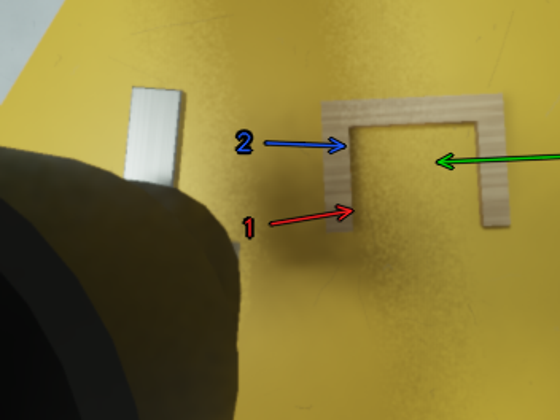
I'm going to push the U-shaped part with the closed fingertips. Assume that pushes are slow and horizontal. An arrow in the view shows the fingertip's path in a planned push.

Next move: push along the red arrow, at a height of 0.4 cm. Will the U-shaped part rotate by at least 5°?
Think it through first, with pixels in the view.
The push goes from [271, 223] to [351, 210].
In the view, it goes mostly right.
The center of mass is at [413, 146].
The push's line passes below the center of mass.
Pushing right, below the center of mass, turns it counterclockwise.
Answer: Yes.
